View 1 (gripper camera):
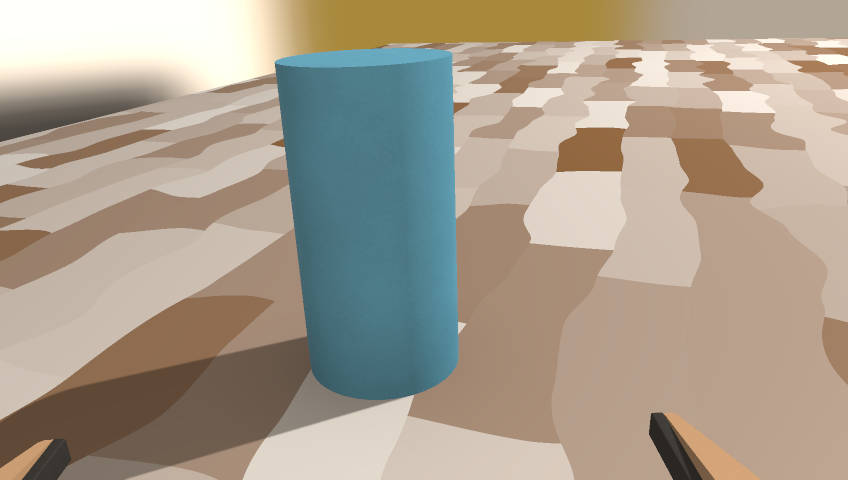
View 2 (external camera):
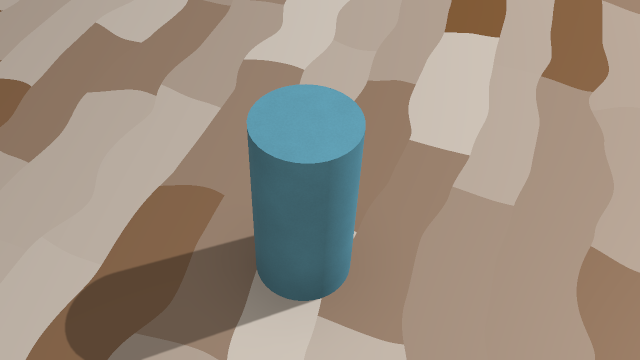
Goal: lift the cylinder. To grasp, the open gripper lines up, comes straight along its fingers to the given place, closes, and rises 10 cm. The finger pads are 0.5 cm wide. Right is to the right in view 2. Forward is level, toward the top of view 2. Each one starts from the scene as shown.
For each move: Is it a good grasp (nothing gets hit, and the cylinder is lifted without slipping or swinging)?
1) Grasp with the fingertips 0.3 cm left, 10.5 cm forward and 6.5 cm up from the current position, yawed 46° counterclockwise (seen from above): No.
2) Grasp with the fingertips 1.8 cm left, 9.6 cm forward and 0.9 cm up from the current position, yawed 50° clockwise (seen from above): No.
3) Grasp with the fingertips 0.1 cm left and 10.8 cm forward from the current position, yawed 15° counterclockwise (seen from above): Yes.
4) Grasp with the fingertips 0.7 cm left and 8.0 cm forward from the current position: No.
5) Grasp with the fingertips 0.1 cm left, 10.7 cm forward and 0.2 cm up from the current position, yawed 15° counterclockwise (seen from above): Yes.
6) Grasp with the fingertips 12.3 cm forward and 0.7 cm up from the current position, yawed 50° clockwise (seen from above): Yes.
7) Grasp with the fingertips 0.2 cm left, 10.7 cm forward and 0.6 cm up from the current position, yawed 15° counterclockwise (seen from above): Yes.
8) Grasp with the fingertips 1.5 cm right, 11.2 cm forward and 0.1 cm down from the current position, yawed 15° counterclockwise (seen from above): Yes.
